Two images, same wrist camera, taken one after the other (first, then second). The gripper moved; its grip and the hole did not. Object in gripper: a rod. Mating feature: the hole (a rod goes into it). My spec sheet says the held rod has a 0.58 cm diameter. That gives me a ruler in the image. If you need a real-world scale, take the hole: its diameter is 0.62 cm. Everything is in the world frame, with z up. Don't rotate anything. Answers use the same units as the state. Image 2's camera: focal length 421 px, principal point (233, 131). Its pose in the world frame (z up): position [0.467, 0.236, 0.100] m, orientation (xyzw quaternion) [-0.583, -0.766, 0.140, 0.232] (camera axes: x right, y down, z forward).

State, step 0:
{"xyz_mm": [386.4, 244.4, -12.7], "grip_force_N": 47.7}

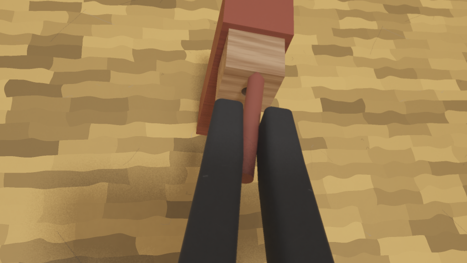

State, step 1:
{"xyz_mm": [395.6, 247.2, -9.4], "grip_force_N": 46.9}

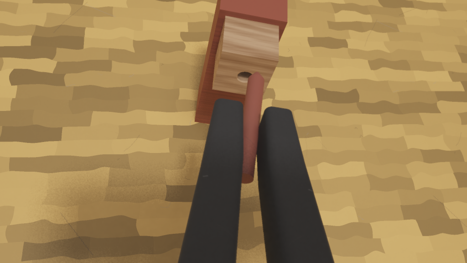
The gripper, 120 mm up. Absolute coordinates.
[395.6, 247.2, 110.6]
